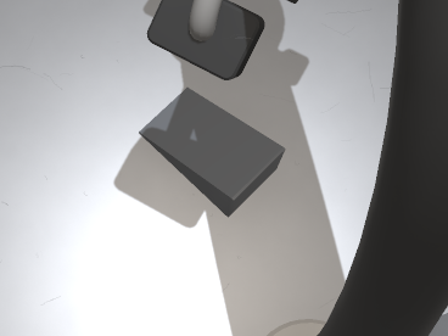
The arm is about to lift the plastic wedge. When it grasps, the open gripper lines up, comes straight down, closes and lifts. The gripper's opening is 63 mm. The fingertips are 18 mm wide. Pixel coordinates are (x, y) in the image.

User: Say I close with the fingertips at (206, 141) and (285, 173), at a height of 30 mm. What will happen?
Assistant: It slips out of the fingers as they lift.
